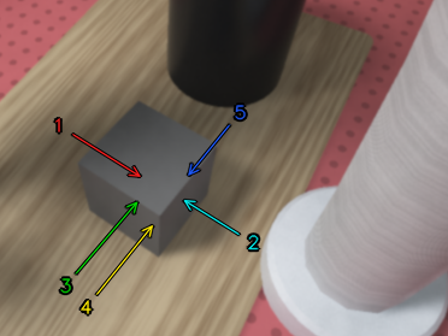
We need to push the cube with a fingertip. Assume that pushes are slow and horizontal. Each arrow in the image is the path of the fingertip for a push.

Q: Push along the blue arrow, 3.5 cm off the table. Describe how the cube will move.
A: It slides, and turns clockwise by about 25° (seen from above).
